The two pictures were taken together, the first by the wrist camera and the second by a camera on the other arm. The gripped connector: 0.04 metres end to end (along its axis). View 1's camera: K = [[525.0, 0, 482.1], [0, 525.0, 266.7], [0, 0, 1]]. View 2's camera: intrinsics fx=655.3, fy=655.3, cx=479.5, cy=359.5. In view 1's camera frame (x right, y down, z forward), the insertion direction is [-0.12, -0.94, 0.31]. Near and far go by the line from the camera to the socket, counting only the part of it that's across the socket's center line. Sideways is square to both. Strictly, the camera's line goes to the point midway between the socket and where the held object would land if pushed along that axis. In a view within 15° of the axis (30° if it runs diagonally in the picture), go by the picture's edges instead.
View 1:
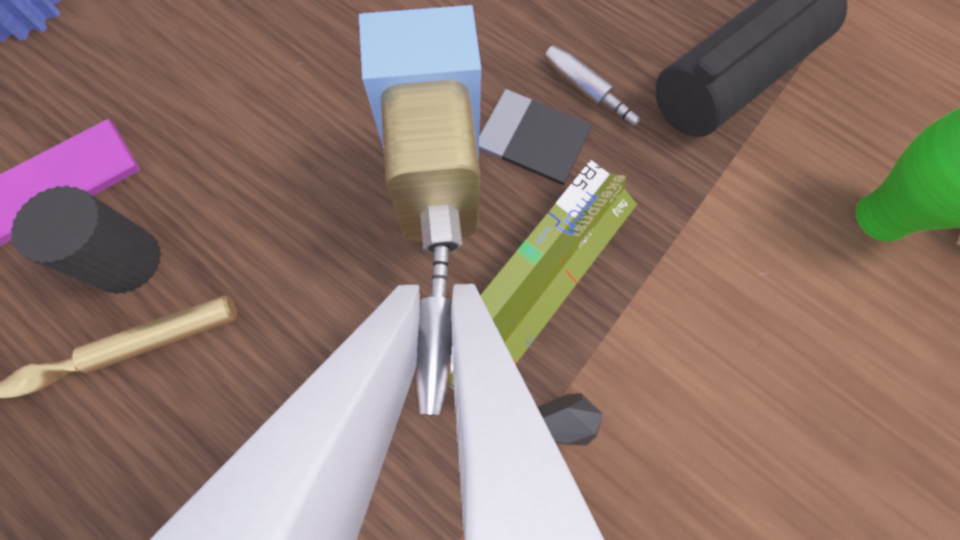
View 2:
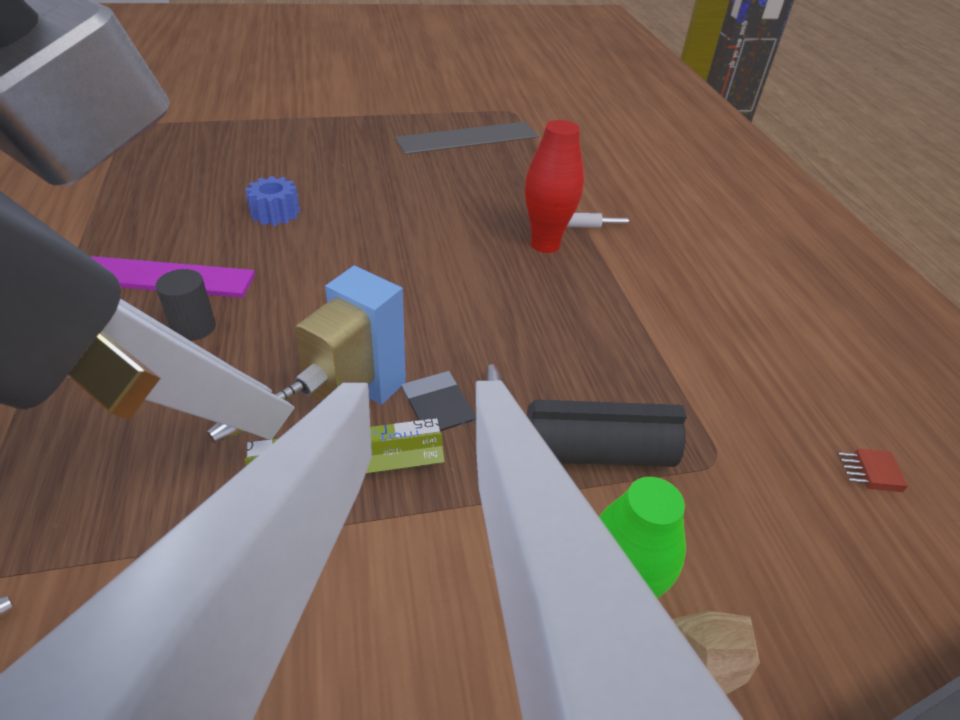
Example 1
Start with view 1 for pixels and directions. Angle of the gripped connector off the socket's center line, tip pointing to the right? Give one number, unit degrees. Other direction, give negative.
9

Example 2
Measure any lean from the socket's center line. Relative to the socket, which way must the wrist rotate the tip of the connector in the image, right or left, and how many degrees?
Left, 9 degrees

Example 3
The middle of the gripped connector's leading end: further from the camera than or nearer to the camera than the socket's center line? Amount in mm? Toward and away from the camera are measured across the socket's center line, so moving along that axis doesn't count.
1.2 mm nearer

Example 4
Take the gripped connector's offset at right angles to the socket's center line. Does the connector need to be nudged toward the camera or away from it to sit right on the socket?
Away from it

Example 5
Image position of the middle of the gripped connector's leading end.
[441, 247]

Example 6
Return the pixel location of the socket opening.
[442, 247]

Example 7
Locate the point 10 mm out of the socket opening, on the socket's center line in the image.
[446, 286]

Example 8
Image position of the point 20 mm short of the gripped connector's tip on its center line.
[436, 327]

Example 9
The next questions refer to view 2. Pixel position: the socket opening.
[302, 386]

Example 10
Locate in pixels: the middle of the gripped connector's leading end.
[301, 384]

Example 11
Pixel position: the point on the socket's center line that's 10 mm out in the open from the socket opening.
[284, 401]

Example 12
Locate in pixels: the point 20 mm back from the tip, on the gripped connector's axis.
[257, 410]

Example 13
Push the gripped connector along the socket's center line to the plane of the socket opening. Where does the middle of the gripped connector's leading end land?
[301, 384]

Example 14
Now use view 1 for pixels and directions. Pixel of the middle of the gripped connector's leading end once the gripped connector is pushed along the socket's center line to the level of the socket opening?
[441, 245]
